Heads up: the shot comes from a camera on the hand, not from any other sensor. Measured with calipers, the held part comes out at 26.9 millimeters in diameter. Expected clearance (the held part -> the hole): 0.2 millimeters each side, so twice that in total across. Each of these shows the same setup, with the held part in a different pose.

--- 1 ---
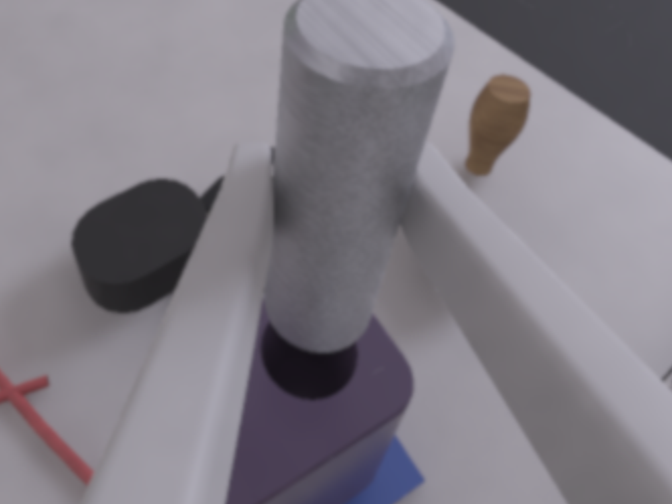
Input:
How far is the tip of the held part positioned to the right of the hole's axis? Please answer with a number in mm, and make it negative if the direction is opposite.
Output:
0
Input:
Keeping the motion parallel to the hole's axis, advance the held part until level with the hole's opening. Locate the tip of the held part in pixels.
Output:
(309, 348)

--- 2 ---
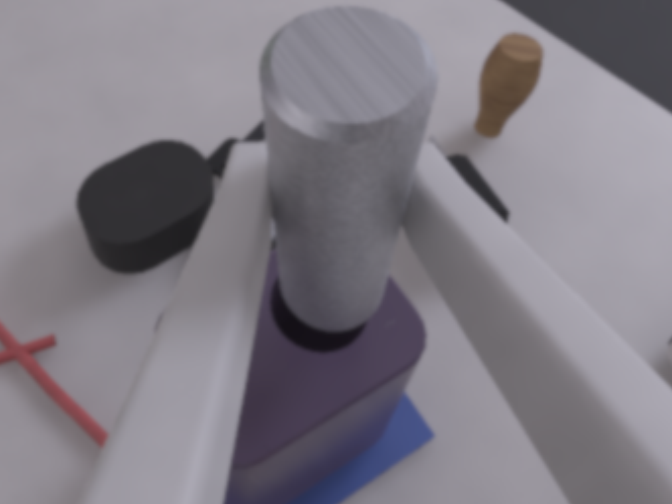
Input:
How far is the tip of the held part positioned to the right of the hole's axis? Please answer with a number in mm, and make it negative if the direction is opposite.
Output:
2
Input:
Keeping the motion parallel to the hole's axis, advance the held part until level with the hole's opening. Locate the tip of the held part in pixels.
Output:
(327, 303)

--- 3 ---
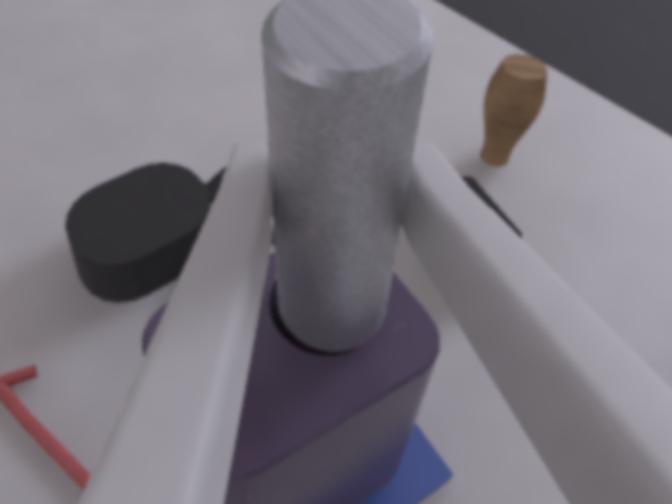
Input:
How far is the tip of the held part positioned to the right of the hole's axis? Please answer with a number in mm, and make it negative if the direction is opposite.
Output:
2
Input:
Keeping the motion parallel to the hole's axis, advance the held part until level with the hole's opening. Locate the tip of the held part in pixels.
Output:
(331, 305)

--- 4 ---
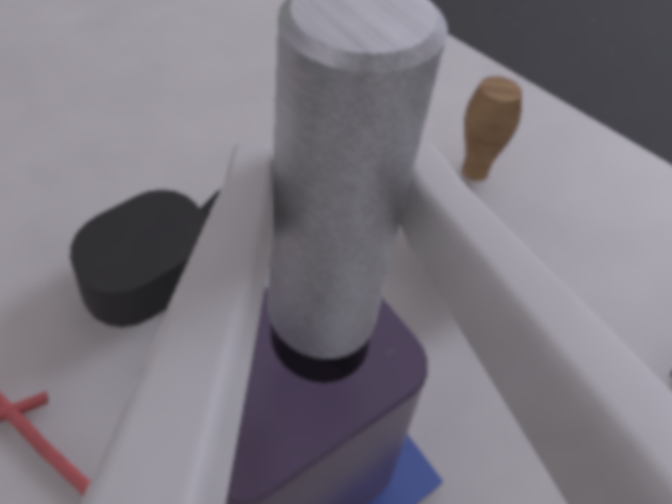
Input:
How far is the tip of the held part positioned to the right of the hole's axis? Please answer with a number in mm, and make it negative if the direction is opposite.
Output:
0
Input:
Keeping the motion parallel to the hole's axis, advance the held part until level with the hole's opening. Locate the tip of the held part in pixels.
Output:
(316, 350)

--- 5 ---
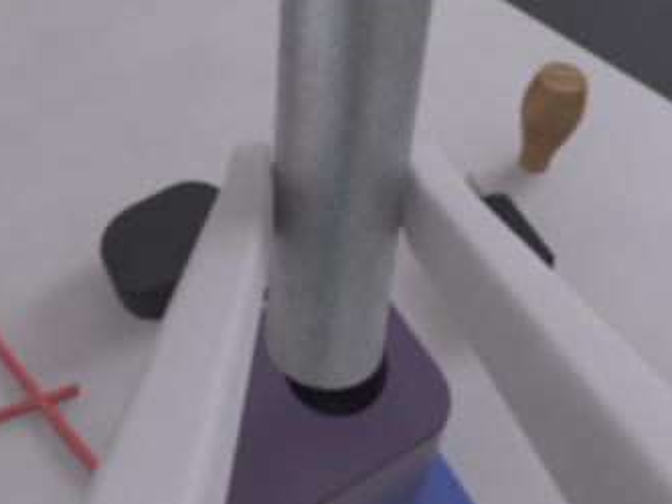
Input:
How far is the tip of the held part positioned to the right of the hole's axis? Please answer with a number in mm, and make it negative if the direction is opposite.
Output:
-3
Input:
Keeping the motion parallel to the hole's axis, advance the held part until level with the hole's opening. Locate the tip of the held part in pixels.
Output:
(322, 382)

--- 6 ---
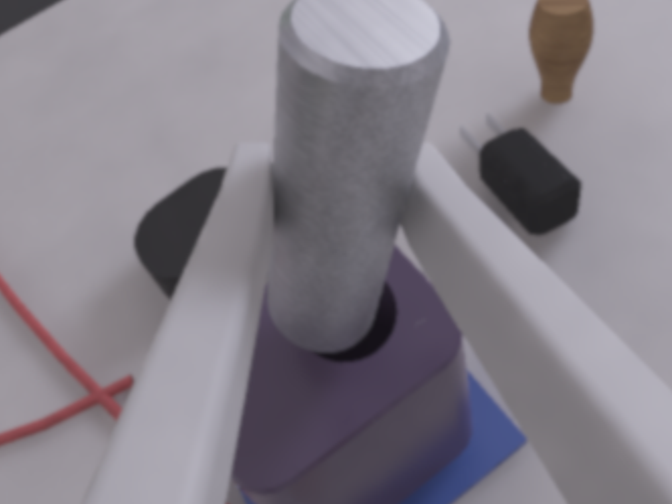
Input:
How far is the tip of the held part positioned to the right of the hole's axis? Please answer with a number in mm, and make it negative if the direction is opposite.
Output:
-5
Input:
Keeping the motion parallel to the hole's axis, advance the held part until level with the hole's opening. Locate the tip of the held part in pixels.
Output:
(327, 320)

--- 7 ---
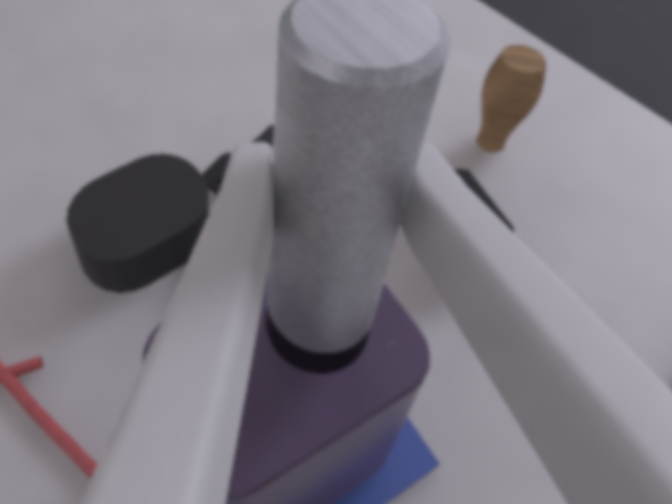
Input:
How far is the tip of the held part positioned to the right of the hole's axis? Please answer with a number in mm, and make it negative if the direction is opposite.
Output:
0
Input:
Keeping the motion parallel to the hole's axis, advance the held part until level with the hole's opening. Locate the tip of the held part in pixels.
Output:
(317, 320)

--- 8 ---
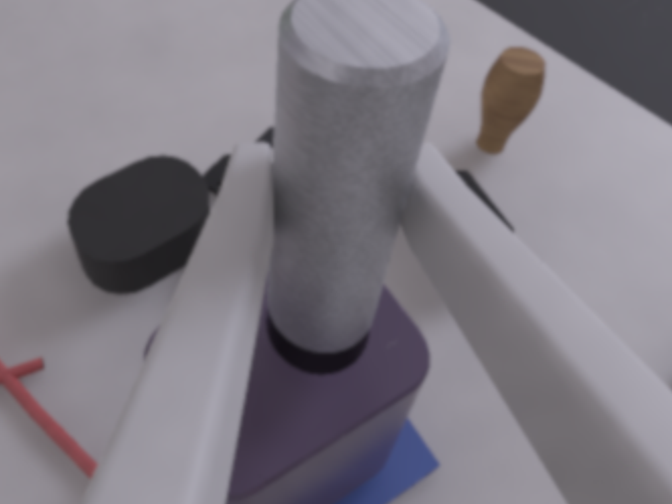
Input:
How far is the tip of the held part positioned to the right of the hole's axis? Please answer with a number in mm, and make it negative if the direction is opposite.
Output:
0
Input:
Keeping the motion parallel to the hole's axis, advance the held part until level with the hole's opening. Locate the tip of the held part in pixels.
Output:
(317, 322)
